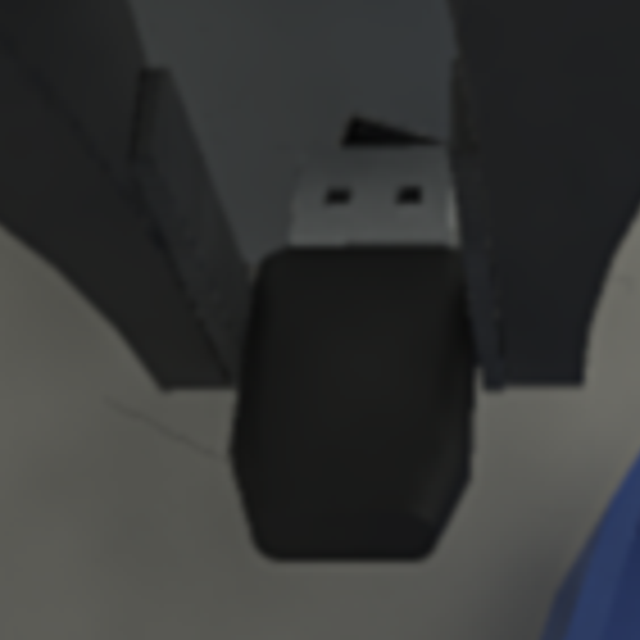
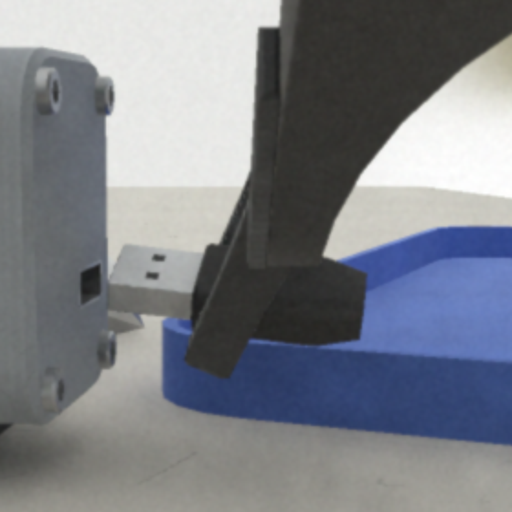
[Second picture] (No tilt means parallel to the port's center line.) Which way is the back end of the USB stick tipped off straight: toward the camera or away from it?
The back end is tipped away from the camera.
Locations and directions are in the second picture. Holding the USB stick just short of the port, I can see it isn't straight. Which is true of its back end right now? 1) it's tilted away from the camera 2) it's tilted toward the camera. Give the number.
1
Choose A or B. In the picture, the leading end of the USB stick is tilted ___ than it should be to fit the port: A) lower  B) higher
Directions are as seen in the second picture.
B
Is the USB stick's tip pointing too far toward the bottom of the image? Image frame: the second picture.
No
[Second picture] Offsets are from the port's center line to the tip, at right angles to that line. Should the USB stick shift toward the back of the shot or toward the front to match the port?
Toward the back
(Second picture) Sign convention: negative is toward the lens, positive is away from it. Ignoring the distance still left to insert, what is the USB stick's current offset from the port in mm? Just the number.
-3.1
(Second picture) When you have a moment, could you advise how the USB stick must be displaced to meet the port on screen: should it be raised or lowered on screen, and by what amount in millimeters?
Lowered, 1.2 mm
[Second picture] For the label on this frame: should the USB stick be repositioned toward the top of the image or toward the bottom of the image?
Bottom
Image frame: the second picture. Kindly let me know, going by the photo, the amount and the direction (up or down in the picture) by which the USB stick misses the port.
Up, 1.2 mm
